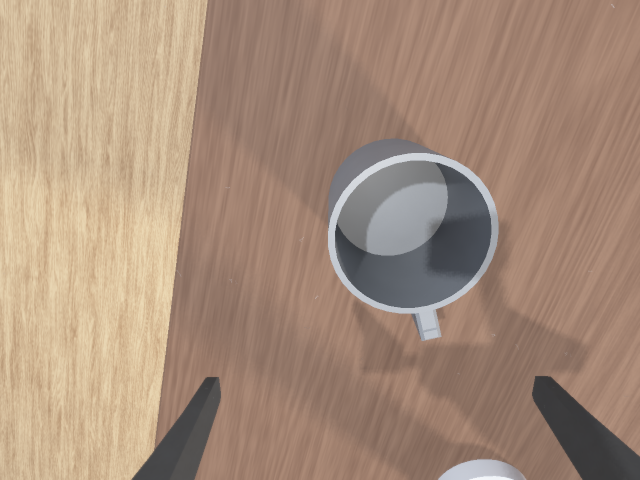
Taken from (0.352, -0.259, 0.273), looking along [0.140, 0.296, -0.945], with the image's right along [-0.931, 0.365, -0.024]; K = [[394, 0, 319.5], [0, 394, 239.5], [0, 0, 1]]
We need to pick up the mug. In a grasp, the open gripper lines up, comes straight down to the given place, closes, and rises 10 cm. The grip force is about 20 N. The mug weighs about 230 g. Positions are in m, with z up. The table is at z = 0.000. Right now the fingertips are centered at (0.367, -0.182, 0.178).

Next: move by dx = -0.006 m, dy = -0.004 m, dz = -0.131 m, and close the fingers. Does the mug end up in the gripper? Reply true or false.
true

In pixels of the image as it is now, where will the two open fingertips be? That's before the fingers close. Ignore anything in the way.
(283, 231) and (435, 229)

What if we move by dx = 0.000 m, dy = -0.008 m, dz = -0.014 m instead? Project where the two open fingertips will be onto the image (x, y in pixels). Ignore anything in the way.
(220, 335) and (505, 334)

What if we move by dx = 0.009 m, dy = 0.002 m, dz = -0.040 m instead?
(228, 328) and (460, 327)

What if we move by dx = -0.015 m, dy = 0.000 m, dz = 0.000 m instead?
(266, 371) and (587, 370)

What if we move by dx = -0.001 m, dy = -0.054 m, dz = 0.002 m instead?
(127, 223) and (498, 218)
